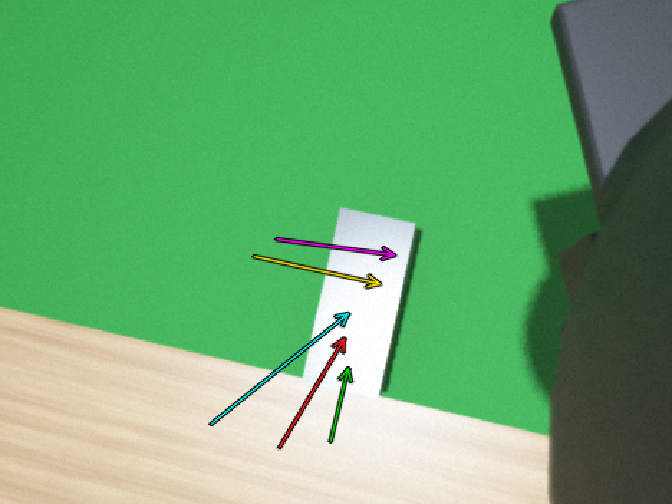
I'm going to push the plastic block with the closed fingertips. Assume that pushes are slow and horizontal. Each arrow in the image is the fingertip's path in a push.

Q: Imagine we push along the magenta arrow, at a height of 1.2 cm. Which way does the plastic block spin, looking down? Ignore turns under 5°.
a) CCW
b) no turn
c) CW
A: c
